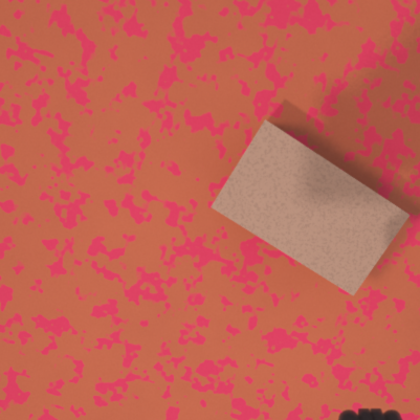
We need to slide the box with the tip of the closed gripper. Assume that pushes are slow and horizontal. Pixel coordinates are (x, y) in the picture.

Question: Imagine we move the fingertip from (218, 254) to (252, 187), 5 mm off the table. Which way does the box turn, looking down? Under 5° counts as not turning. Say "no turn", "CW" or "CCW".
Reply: CW
